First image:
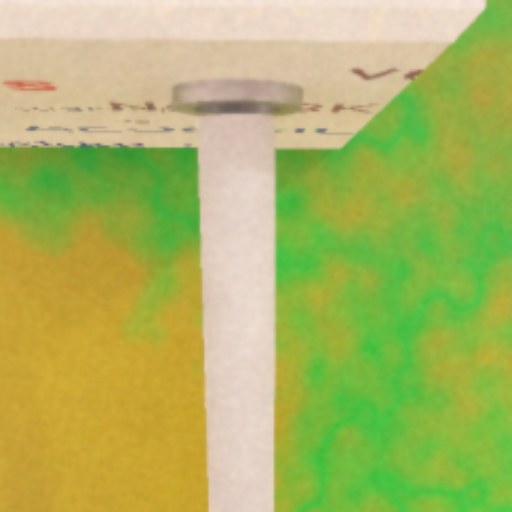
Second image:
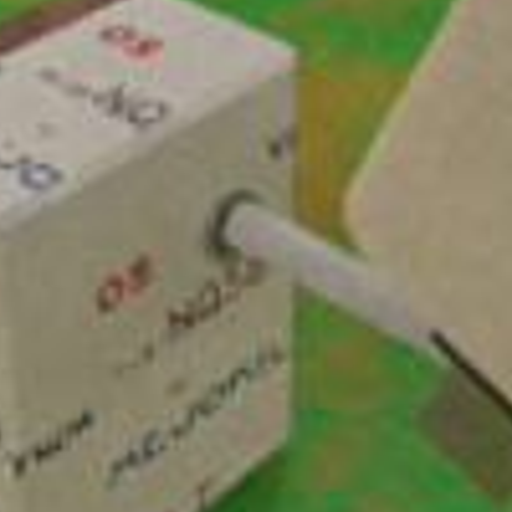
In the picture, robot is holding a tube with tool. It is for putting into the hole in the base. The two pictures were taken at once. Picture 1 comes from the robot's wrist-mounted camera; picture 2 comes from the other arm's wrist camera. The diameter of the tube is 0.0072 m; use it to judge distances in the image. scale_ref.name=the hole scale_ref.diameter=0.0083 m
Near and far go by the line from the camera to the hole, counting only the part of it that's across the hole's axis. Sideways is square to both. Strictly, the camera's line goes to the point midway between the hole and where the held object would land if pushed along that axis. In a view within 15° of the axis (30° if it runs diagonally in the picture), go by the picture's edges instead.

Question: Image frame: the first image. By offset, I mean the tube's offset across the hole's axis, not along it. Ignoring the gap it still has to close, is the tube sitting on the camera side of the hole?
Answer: Yes

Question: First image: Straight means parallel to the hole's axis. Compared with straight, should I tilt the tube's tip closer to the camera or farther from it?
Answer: Farther from the camera.

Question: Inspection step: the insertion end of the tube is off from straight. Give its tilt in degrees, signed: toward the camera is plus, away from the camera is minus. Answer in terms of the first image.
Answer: 2°

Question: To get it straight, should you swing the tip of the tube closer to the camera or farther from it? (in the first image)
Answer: farther
